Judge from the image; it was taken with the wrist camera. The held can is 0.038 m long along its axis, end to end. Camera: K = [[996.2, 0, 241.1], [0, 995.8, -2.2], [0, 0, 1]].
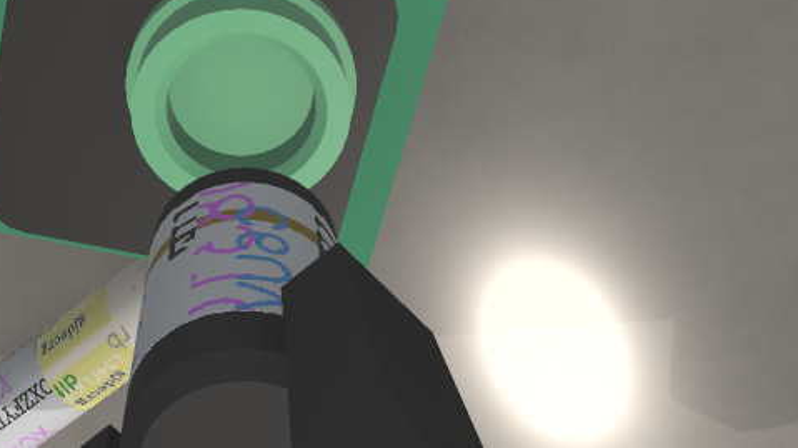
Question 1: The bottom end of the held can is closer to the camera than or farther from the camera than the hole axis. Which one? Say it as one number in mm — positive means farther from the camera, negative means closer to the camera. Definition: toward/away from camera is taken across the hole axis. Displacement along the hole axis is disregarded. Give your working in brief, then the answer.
Leading end at x=245, y=241, hole at x=240, y=113
Gap along the axis ≈ 40.5 mm
Pushed straight in, it lands at x=244, y=110
Its miss has a component of 2.8 px closer to the camera
Scale that way ≈ 5.39 px/mm
Offset = 2.8 / 5.39 = 0.5 mm
Answer: -0.5
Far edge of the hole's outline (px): x=240, y=180
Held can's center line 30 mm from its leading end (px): x=244, y=404
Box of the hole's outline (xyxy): [165, 42, 316, 180]
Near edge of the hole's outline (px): x=241, y=42
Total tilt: 0°
